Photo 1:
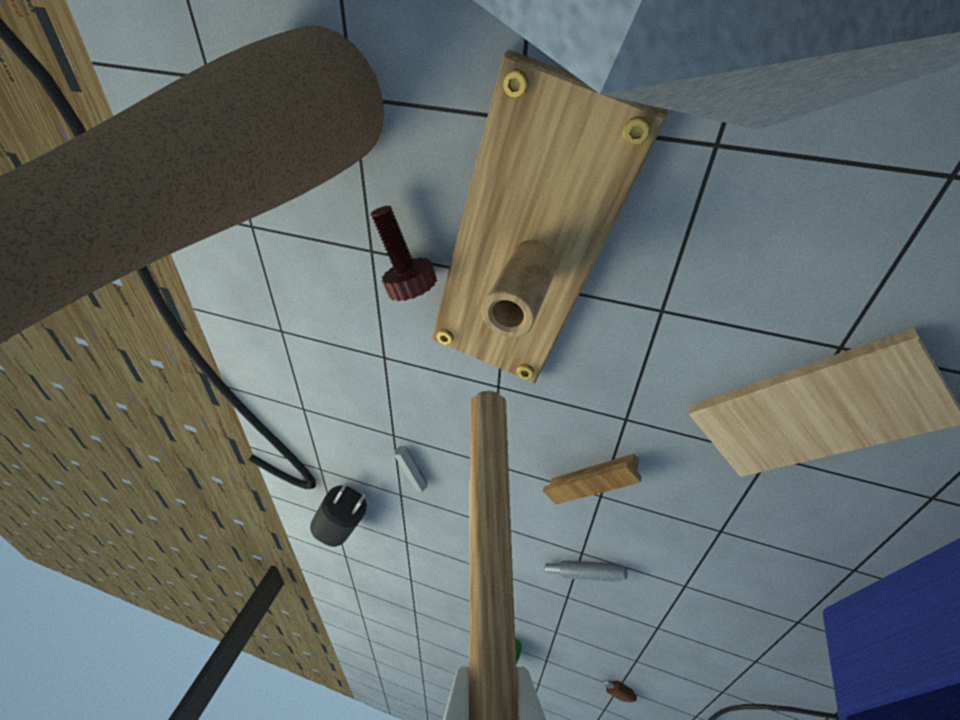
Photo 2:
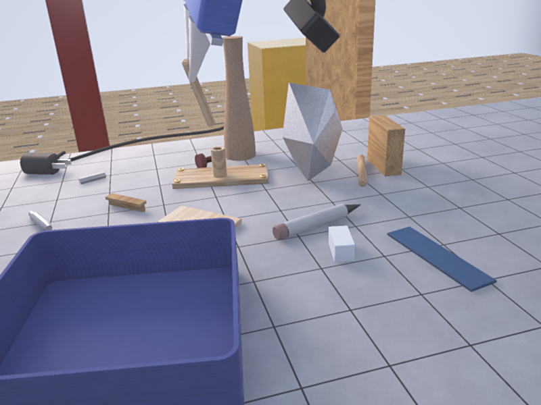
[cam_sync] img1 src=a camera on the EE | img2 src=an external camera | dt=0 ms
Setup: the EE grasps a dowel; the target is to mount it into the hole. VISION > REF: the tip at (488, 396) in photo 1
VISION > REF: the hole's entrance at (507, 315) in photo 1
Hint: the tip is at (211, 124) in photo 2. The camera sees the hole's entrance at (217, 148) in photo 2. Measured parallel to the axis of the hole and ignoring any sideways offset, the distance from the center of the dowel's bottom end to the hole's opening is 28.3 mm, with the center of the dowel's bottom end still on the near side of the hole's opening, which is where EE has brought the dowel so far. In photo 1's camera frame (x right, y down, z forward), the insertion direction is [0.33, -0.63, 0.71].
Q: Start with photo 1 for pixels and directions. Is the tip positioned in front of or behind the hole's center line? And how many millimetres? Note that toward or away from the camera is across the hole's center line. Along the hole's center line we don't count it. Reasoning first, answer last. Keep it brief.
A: Photo 1: tip at (488, 396), hole at (507, 315)
Photo 2: tip at (211, 124), hole at (217, 148)
Let g be the gap along the axis, d the offset away from photo 1's camera, and s the offset to the right in photo 1
s ≈ 4.8 mm
In photo 1 it looks 20.3 mm out along the axis: 0.62 g + 0.78 d - 0.02 s = 20.3
In photo 2 it looks 25.5 mm out along the axis: 0.95 g + 0.04 d - 0.31 s = 25.5
Solving: g = 28.3 mm, d = 3.7 mm
Answer: Behind, 3.7 mm
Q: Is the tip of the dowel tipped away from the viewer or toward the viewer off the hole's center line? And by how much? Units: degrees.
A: Toward, 11°
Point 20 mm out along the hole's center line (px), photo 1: (485, 358)
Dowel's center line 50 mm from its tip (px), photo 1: (491, 612)
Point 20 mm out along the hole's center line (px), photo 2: (216, 130)
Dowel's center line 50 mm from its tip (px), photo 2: (196, 86)
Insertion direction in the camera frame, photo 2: [0.04, 0.90, 0.43]
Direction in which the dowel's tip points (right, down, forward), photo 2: [0.22, 0.65, 0.73]
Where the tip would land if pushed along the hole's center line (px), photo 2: (214, 149)
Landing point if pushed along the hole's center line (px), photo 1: (517, 331)
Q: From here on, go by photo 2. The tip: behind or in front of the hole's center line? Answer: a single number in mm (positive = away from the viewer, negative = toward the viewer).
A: -4.2
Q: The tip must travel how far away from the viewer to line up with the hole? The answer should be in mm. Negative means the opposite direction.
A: 4.2
